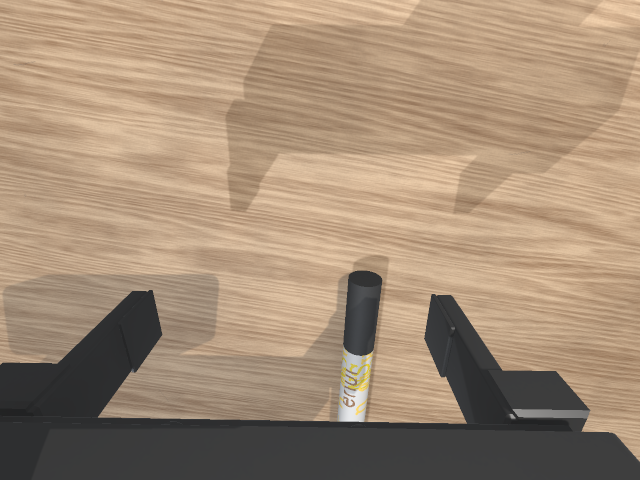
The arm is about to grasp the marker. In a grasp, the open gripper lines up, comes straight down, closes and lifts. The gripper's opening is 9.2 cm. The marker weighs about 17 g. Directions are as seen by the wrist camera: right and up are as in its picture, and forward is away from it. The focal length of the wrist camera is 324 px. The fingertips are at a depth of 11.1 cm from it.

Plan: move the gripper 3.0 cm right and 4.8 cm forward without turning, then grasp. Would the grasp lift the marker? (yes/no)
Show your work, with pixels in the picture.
Open fingertips: (267, 290) and (456, 292)
Their height above the table: 0.8 cm
Way in: clear.
The fingers overlap it by 0.8 cm from their tips.
Width at the pads: 1.6 cm
Once gripped, the pads press on it about 5° from head-on.
Weight: about 17 g
Center of mass: (354, 386), 6.3 cm horizontally from the middle of where it's gripped
The pads can hold that.
Answer: yes

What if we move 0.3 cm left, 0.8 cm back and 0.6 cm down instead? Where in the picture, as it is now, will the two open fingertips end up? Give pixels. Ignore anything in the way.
(136, 339) and (428, 343)
